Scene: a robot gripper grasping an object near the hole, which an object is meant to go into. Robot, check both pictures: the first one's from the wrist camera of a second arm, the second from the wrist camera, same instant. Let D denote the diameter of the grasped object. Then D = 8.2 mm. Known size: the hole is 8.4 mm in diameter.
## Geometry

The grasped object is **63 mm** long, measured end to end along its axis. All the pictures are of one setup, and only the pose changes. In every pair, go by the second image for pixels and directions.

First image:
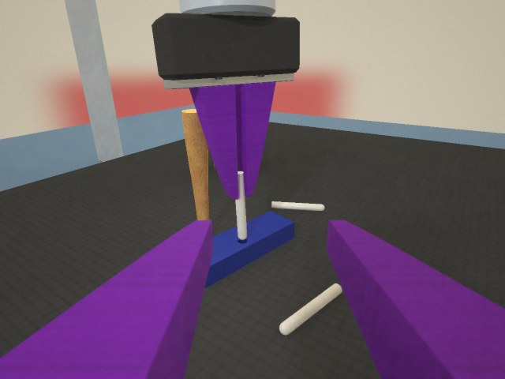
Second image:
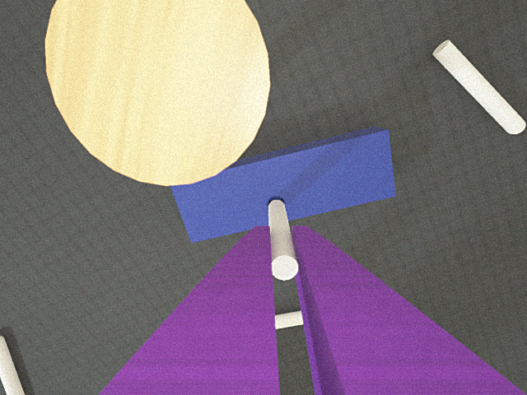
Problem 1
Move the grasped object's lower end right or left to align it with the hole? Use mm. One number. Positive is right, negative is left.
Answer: 0
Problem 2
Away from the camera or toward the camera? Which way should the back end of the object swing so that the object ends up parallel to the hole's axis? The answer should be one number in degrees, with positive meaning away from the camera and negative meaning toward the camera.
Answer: +3.0
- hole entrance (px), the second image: (276, 204)

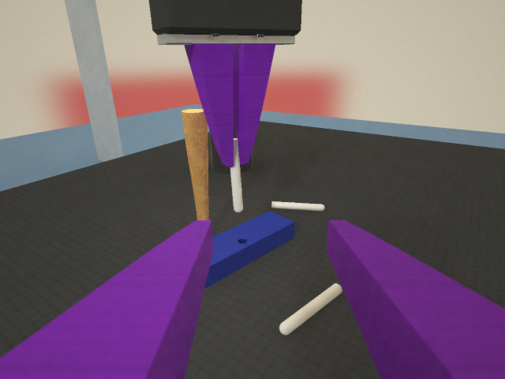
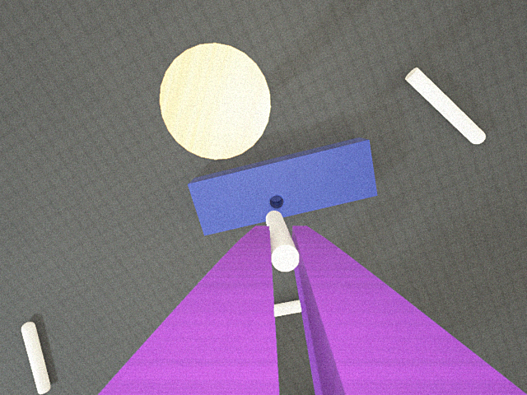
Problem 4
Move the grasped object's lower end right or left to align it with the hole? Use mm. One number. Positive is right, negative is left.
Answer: +3
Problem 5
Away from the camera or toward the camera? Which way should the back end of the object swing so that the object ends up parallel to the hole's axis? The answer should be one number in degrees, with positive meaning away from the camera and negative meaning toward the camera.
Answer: +8.2
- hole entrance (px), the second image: (276, 202)

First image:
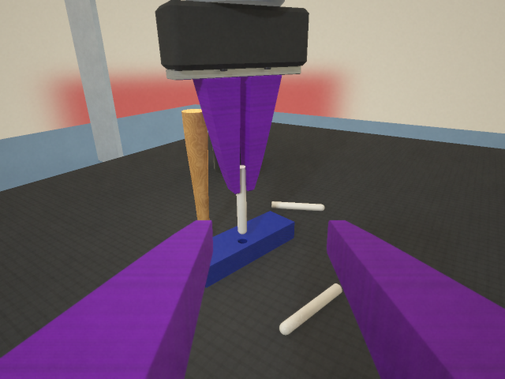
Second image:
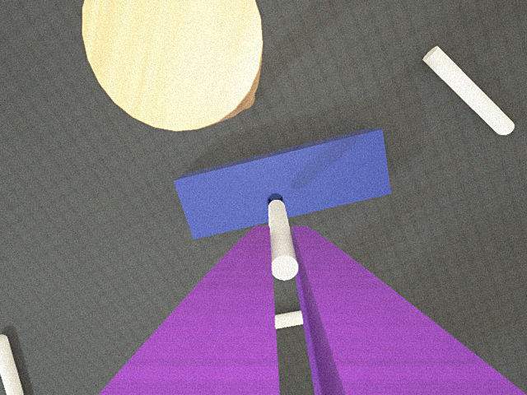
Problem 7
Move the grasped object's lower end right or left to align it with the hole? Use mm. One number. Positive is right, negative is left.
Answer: 0
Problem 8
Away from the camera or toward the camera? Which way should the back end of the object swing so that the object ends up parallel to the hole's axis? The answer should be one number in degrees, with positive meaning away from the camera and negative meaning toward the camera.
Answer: 0.0
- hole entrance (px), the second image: (275, 201)

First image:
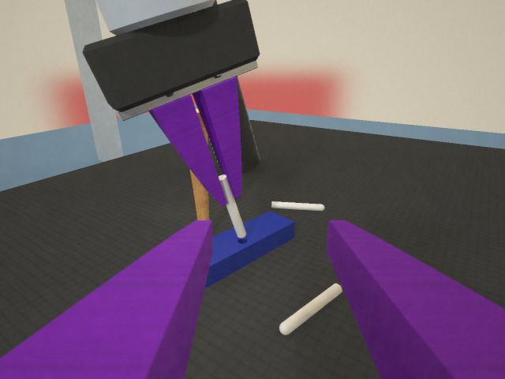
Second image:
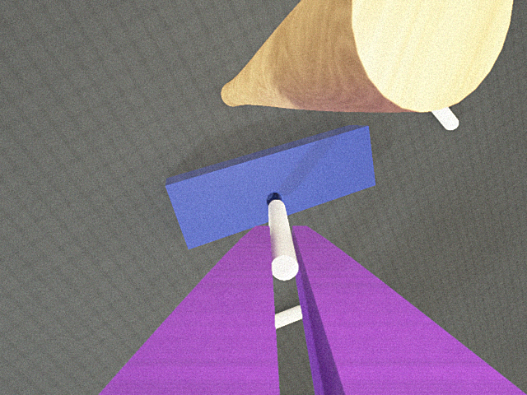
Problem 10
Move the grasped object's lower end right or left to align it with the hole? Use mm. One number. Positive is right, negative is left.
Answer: +1
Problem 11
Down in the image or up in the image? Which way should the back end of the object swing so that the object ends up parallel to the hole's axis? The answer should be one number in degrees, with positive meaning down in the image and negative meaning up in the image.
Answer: -0.5
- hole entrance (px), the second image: (274, 200)

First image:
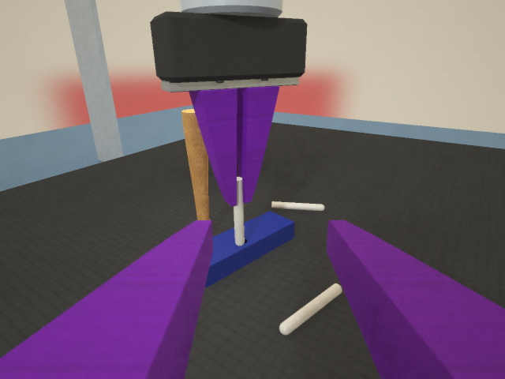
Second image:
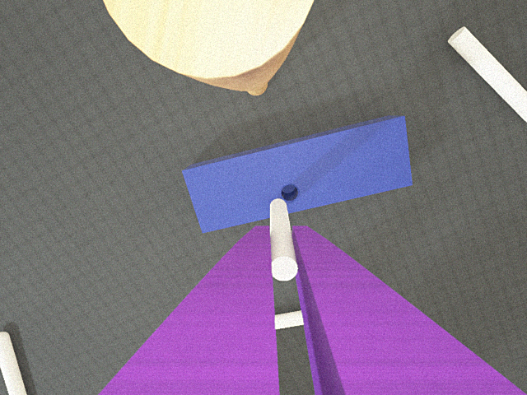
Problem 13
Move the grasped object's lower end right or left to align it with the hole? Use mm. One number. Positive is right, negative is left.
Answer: +7
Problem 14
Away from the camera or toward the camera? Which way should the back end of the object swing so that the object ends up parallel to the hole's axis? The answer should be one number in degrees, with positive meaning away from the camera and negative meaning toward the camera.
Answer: -0.3
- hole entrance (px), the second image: (289, 193)

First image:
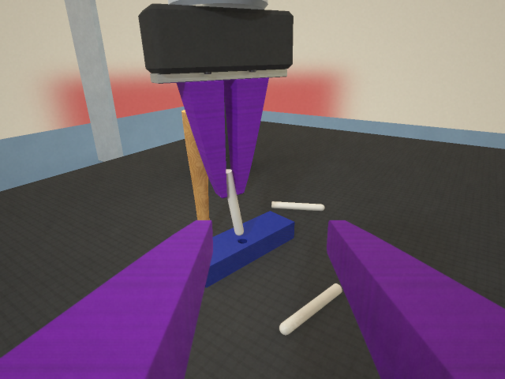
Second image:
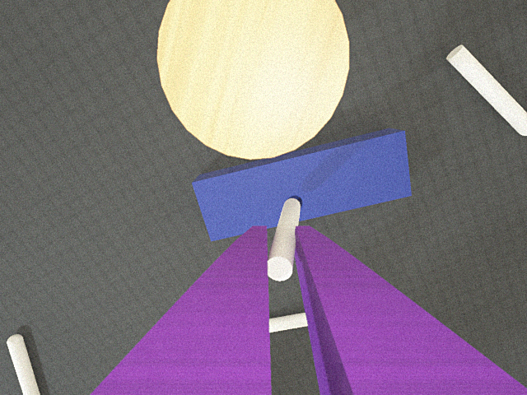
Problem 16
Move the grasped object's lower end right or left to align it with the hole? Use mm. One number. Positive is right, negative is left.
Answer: +1
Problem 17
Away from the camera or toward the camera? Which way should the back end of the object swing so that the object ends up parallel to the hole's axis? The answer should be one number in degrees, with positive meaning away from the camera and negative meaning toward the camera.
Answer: +2.8
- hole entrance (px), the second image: (294, 203)
